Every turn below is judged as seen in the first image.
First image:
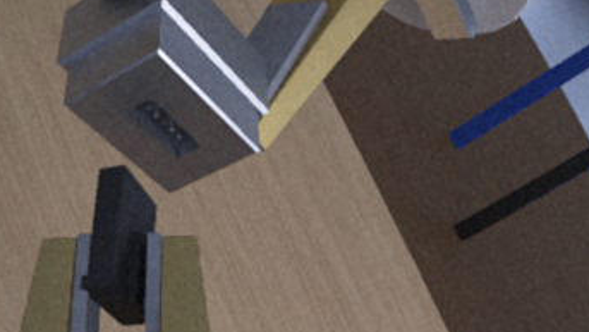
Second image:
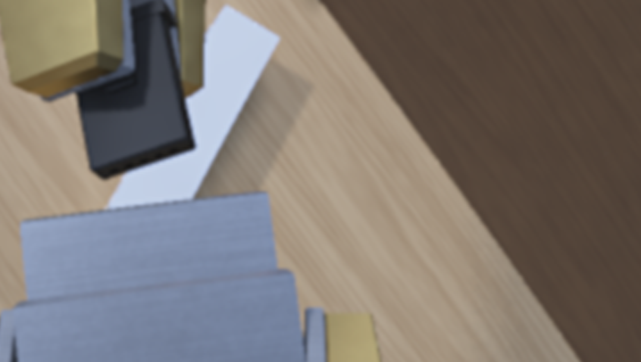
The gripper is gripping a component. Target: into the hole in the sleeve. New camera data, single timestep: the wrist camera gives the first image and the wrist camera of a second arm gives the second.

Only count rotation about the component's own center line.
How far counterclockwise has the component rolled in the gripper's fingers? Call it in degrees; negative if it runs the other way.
19
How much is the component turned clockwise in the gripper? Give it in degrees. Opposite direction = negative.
-19
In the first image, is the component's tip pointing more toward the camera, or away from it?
Away
